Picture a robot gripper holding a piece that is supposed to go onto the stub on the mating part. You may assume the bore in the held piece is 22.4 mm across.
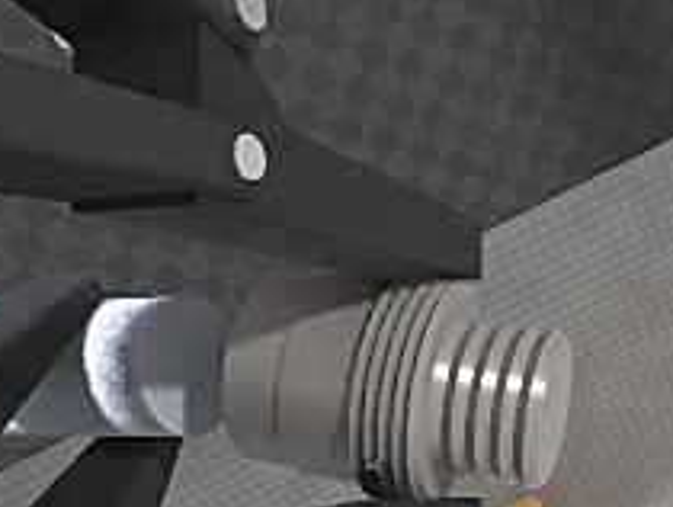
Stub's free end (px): (193, 366)
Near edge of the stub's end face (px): (137, 367)
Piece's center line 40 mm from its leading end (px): (515, 404)
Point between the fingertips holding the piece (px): (436, 389)
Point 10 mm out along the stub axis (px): (245, 365)
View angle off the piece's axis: 64 degrees
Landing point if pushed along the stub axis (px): (220, 366)

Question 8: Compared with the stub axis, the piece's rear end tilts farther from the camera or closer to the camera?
Farther

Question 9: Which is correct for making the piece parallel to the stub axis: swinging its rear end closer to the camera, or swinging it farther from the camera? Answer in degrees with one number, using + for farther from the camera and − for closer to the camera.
-11

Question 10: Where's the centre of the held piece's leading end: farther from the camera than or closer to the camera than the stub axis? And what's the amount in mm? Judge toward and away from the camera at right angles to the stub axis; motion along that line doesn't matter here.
Farther, 6.1 mm

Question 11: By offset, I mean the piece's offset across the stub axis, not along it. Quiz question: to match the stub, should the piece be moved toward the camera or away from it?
Toward it

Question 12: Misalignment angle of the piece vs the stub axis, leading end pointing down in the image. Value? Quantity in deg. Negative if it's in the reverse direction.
-9

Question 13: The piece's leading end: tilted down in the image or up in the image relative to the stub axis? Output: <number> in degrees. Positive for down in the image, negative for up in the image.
-9
